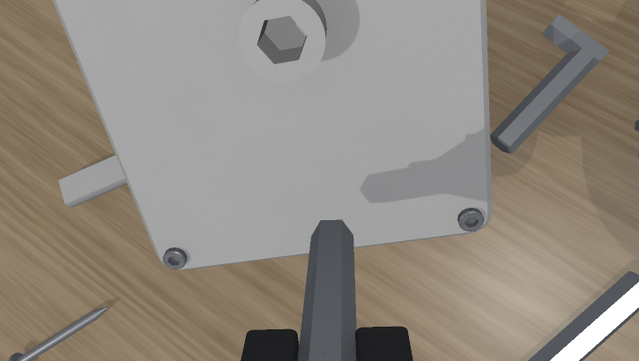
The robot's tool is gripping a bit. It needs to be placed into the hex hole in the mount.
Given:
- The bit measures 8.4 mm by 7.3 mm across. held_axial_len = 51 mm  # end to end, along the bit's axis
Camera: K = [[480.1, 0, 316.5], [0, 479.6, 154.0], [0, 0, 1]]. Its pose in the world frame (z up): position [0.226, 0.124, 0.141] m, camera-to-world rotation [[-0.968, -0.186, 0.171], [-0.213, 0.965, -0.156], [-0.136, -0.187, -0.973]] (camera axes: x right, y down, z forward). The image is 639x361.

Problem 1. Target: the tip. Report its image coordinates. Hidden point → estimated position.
x=332, y=234

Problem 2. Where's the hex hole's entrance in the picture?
x=281, y=40

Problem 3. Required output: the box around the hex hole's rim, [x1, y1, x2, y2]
[257, 16, 306, 63]

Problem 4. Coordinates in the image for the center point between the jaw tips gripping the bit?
x=327, y=345

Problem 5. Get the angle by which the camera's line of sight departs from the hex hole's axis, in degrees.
14°

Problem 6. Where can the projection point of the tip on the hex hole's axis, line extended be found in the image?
x=278, y=48

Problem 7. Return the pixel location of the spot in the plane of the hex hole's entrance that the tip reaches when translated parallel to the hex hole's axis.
x=332, y=218

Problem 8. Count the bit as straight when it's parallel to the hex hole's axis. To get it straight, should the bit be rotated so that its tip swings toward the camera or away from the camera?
Toward the camera

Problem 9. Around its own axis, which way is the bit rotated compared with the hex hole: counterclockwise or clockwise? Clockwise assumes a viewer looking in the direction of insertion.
Clockwise

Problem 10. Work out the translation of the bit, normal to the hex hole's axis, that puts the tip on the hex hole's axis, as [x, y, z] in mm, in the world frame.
[12.5, -27.8, 23.2]

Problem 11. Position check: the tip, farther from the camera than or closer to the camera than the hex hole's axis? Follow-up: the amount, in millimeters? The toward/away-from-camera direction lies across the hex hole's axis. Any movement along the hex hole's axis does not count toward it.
Farther, 35.9 mm

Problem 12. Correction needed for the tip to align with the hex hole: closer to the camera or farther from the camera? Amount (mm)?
Closer, 35.9 mm

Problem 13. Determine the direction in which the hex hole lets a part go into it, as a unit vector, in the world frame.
[0.20, -0.57, -0.79]

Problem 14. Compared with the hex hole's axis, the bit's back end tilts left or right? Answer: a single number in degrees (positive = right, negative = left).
-1

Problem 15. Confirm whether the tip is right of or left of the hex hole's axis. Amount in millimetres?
Right, 13.5 mm

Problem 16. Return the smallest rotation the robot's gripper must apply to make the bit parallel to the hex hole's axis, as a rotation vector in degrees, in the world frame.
[-2, -1, 0]

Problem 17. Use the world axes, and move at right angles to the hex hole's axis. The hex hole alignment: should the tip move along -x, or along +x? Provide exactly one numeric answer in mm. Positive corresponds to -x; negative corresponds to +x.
-12.5

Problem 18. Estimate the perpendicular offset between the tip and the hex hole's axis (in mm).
38.3 mm
